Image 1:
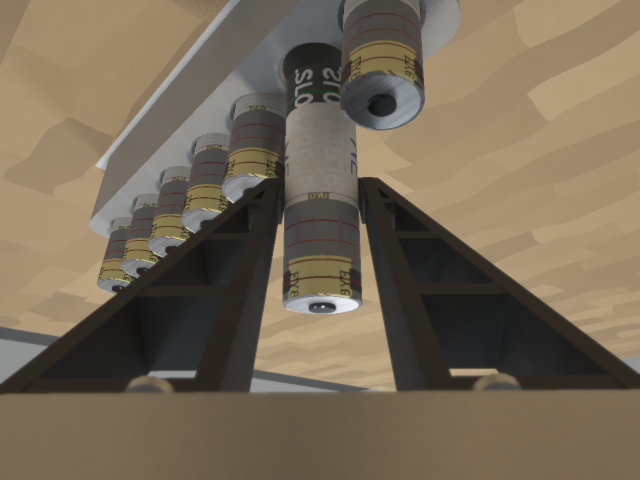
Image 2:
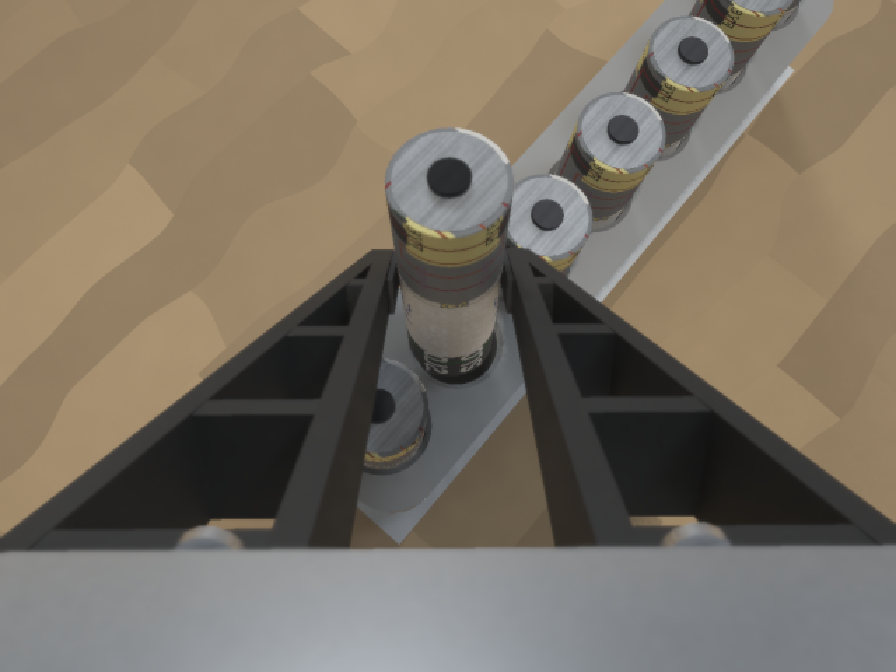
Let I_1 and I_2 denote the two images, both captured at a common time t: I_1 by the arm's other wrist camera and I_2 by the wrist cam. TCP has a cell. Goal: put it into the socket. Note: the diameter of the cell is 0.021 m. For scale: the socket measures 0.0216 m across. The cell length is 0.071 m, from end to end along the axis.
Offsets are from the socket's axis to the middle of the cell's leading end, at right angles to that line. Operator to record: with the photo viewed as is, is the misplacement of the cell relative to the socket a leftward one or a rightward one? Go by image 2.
Leftward
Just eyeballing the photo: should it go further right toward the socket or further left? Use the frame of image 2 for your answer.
It should go further right.
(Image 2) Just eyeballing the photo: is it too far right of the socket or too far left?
It's too far left.
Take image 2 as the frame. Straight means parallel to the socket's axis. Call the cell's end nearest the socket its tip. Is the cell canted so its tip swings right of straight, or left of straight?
Right
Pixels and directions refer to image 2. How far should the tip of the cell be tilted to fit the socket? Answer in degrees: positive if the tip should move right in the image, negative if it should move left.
-3°
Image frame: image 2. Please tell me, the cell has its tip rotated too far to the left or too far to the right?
Too far to the right.
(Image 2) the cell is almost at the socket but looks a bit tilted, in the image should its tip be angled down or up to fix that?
its tip should be angled up.
